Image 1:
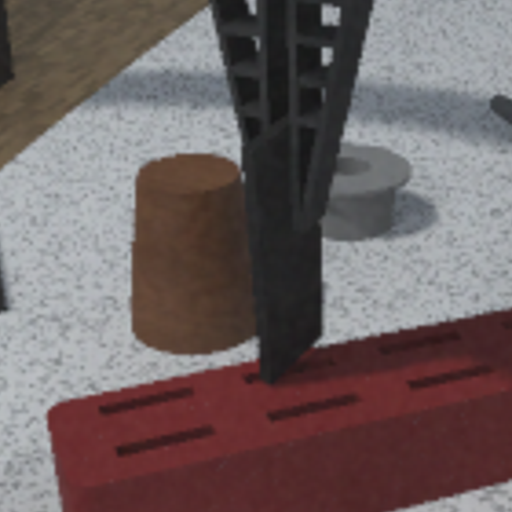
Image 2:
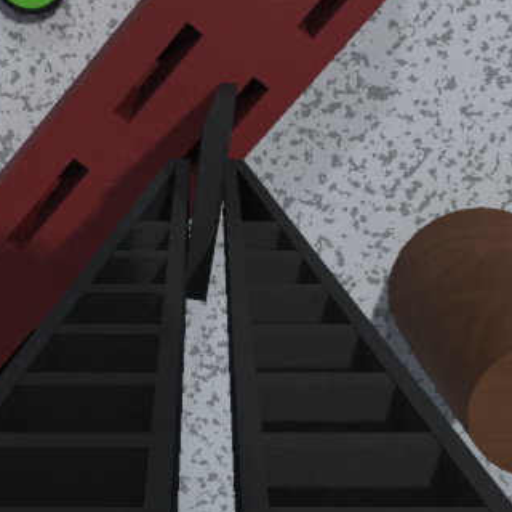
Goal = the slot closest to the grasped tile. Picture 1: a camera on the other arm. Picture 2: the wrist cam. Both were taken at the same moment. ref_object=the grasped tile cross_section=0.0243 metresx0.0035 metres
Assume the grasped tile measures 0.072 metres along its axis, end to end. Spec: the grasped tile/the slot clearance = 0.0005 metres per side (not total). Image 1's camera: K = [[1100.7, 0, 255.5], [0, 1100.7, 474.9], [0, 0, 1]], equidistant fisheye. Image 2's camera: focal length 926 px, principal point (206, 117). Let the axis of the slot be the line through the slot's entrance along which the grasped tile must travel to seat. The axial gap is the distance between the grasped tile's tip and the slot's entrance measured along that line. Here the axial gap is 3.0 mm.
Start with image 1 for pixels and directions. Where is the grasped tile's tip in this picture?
(293, 357)
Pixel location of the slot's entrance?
(289, 370)
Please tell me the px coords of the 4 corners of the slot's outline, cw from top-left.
(241, 375), (329, 356), (336, 365), (247, 384)
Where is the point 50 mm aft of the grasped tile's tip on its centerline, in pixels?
(284, 203)
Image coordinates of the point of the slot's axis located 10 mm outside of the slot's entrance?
(288, 338)
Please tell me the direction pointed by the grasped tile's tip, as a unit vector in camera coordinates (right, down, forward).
[0.07, 0.66, 0.75]
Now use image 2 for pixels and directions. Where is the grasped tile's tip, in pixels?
(222, 139)
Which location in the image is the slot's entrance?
(223, 126)
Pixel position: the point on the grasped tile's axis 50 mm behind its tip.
(211, 184)
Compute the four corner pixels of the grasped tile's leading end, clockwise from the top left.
(221, 81), (237, 83), (223, 195), (207, 193)
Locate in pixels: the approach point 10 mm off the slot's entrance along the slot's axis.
(224, 140)
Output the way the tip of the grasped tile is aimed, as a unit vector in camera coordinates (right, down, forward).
[0.05, -0.12, 0.99]
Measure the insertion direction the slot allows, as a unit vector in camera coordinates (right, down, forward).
[0.00, -0.29, 0.96]
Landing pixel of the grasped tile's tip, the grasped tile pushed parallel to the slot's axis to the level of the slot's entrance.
(222, 134)
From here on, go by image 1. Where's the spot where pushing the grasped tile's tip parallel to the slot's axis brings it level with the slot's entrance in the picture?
(293, 367)
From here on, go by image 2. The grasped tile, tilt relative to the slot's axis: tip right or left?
Right
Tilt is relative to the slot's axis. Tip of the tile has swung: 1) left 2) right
2
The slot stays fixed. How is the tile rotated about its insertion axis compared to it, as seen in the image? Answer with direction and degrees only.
counterclockwise 33.0 degrees
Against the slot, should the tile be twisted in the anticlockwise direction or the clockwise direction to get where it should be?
clockwise
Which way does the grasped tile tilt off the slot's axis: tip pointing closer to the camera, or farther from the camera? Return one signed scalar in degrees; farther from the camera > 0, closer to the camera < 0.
10.0
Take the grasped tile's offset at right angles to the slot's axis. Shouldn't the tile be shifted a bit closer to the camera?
Yes
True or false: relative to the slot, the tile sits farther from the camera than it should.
True
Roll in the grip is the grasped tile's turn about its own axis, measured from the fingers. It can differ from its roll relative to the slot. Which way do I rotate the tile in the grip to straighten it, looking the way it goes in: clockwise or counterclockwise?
counterclockwise
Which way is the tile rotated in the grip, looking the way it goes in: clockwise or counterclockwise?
clockwise
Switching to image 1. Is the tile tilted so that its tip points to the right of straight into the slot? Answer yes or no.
yes
